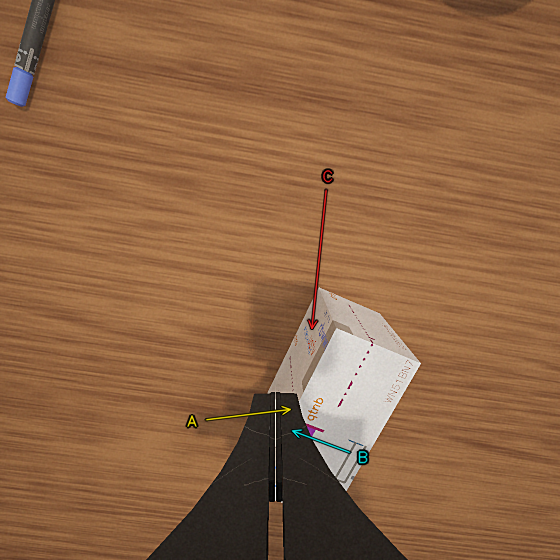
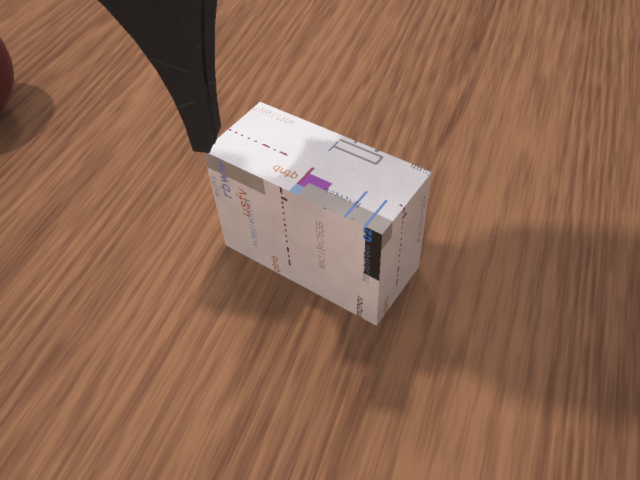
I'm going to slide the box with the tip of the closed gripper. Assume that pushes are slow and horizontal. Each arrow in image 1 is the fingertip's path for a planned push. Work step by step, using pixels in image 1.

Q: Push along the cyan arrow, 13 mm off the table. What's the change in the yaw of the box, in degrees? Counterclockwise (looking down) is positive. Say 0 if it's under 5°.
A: Center of mass: (323, 392)
Path: (349, 452) to (292, 431)
Looking along the push, its line passes 34 mm left of the center of mass.
Pushing on the left turns it clockwise.
Answer: -33
